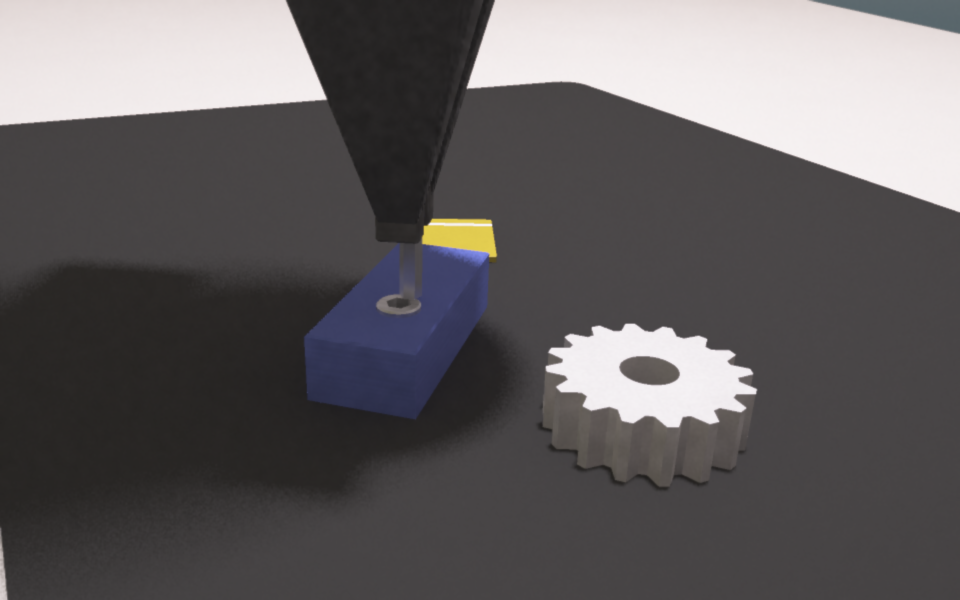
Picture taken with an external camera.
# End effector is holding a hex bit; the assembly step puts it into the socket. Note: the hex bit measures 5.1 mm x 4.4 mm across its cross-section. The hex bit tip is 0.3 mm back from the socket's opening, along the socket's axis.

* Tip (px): (410, 295)
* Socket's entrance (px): (398, 302)
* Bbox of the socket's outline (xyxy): [386, 297, 410, 308]
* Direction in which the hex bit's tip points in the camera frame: [-0.04, 0.88, 0.47]
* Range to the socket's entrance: 20.1 cm
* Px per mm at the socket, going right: 4.5
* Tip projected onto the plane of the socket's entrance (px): (410, 297)
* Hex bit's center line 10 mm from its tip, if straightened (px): (410, 254)
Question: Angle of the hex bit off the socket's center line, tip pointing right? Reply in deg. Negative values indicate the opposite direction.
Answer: 0
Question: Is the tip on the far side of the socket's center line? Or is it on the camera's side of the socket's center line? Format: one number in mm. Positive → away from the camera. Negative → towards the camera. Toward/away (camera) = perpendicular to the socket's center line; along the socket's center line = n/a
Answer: 3.2
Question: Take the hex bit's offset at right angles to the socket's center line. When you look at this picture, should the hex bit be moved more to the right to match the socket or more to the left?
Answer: left
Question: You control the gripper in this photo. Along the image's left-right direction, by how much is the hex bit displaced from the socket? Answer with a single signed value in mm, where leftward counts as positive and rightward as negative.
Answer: -2.7 mm
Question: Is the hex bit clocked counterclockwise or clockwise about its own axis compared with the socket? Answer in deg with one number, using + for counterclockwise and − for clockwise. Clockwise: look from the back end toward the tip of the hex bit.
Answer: 9
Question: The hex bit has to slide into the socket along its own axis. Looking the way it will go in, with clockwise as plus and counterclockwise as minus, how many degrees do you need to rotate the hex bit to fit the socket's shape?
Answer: +9°
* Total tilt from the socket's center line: 3 degrees
